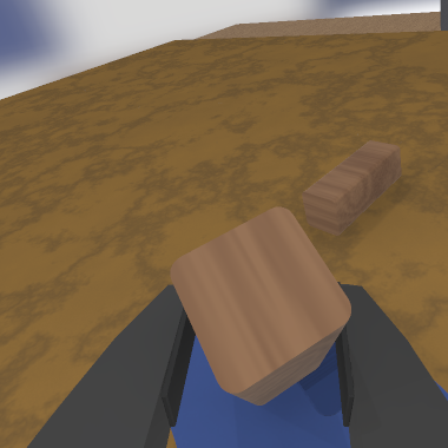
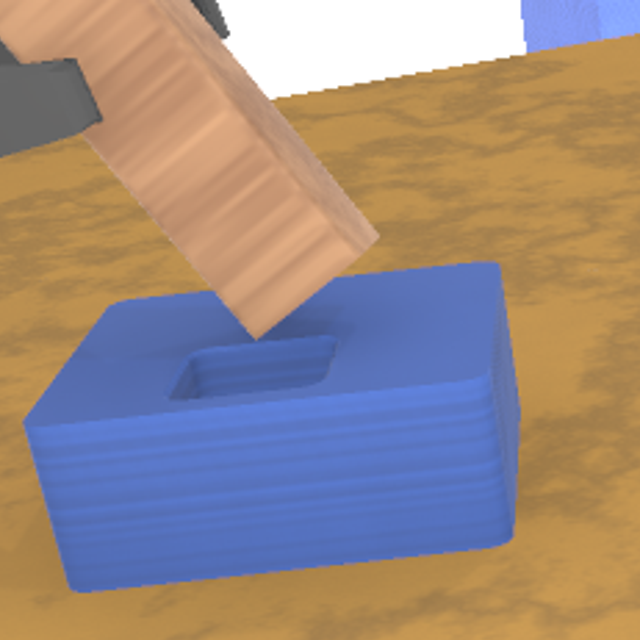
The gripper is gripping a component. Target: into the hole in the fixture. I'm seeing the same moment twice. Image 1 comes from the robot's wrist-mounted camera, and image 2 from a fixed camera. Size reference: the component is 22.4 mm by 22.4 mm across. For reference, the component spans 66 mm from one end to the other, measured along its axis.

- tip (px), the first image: (271, 349)
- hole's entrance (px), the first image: (335, 361)
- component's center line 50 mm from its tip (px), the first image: (263, 312)
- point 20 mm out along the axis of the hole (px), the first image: (326, 314)
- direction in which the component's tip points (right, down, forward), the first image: [-0.02, 0.52, 0.85]
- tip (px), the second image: (319, 287)
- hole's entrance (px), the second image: (254, 366)
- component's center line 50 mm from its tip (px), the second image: (106, 29)
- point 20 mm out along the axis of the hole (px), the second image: (227, 242)
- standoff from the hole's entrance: 7 mm
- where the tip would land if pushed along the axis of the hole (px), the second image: (327, 331)
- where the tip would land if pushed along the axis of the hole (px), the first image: (276, 365)
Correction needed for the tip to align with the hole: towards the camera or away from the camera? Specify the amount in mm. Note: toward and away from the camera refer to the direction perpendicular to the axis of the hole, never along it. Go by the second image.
towards, 13 mm
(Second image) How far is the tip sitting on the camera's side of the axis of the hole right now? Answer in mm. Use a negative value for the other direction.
-13
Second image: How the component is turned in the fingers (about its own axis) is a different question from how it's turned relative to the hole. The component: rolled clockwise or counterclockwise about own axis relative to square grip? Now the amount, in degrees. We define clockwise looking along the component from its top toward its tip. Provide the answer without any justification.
counterclockwise, 31°
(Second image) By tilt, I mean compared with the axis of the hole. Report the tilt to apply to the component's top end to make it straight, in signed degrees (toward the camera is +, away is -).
+14°
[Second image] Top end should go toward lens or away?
toward
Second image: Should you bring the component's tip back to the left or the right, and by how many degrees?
The left, 29°
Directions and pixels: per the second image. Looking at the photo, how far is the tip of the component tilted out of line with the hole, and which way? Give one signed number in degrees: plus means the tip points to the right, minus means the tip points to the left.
29°
